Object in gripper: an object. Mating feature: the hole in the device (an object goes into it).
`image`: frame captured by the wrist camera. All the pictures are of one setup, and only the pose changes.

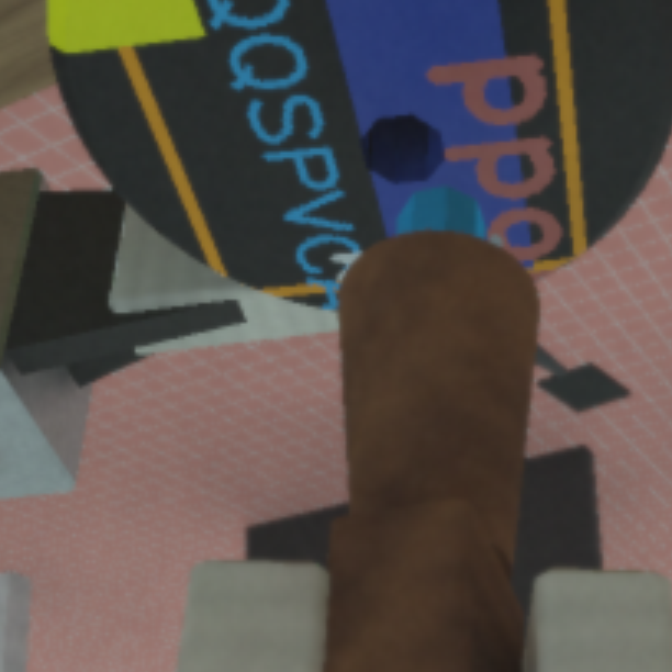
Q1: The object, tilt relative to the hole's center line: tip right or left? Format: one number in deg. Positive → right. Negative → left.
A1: 0

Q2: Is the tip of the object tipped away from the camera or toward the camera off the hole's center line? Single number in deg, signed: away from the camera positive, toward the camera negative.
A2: 0
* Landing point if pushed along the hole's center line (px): [443, 144]

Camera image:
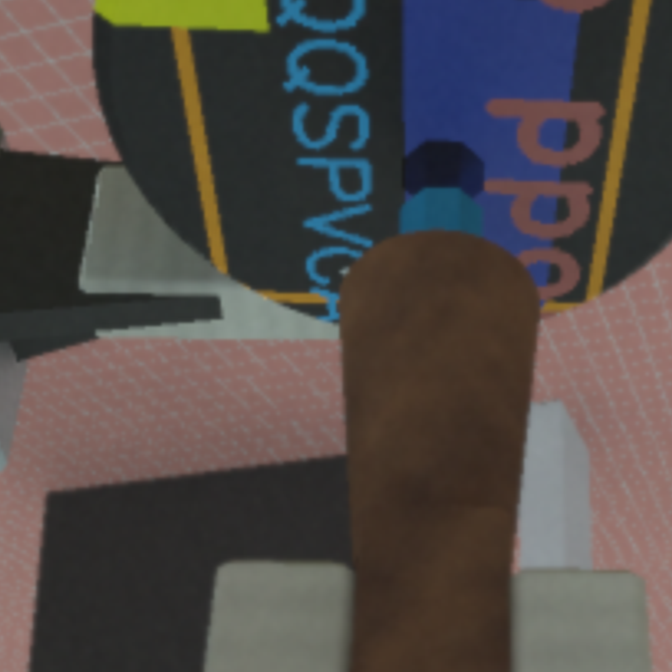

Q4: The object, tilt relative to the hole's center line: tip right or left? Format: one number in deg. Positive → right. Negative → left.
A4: 0

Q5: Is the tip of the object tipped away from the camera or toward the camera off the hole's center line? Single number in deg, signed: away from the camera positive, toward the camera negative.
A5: 0
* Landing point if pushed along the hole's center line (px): [443, 175]

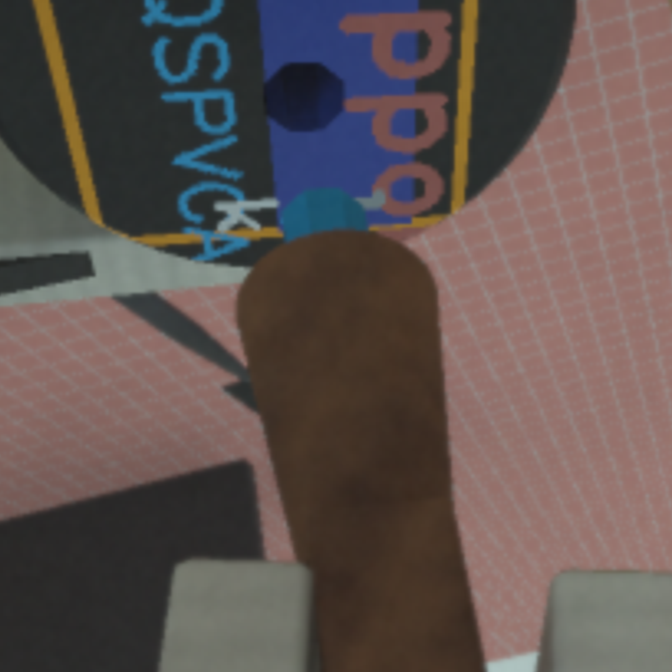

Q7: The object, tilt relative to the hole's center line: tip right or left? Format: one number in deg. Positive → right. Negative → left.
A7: 0

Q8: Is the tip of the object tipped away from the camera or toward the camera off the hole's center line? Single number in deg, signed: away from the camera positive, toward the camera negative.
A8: 0
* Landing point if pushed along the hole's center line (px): [303, 97]

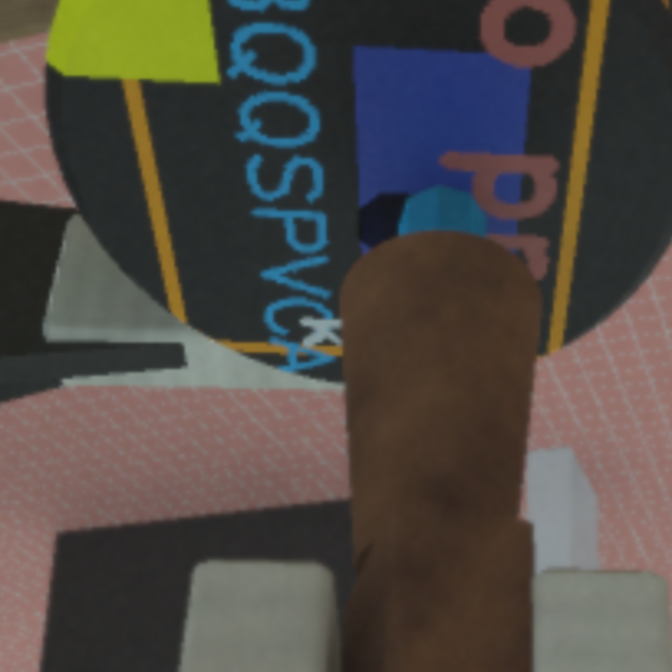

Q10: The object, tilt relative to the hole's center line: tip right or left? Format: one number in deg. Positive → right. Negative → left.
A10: -1

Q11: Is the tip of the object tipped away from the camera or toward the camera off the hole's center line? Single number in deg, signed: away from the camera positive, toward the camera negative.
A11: -2
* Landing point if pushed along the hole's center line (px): [443, 209]
